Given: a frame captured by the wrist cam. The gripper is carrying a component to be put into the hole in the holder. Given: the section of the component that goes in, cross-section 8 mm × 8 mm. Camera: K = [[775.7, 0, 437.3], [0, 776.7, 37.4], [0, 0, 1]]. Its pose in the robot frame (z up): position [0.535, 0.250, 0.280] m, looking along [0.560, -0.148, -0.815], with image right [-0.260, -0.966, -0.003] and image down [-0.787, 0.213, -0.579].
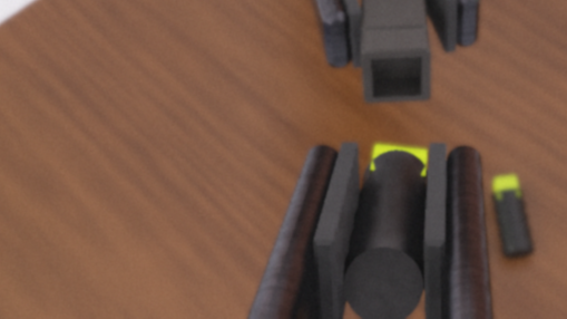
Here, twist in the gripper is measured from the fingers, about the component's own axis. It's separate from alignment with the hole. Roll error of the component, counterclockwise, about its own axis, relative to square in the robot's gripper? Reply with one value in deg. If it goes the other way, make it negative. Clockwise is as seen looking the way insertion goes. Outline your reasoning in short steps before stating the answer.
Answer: Across its tip, its midline runs from (374, 166) to (422, 171)
Square in the fingers, that would run from (374, 168) to (423, 168)
So it's rolled about 7° clockwise
So: -7
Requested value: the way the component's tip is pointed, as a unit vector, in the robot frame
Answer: [0.79, -0.23, -0.58]
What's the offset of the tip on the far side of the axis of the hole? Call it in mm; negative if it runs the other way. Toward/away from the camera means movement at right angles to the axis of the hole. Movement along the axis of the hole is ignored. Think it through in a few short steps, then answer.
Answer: Tip at (398, 168), hole at (396, 77)
Gap along the axis ≈ 25.0 mm
Pushed straight in, it lands at (394, 68)
Its miss has a component of 9.2 px closer to the camera
Scale that way ≈ 4.23 px/mm
Offset = 9.2 / 4.23 = 2.2 mm
So: -2.2
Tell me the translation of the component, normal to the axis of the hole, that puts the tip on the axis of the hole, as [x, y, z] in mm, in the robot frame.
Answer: [-0.7, -0.2, -2.1]
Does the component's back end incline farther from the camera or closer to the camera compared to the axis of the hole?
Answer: Closer
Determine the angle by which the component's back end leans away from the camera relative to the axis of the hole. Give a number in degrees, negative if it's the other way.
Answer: -17
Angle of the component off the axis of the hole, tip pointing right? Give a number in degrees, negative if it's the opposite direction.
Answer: 5
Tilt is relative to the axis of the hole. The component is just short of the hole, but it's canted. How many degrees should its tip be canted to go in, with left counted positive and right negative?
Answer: +5°
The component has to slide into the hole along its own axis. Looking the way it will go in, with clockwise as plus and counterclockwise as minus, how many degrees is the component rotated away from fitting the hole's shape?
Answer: +7°
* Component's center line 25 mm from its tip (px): (386, 266)
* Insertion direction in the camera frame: [-0.07, -0.60, 0.80]
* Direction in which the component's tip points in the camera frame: [0.02, -0.33, 0.94]
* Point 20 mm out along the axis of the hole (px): (400, 155)
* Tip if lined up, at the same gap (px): (401, 178)
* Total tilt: 18°
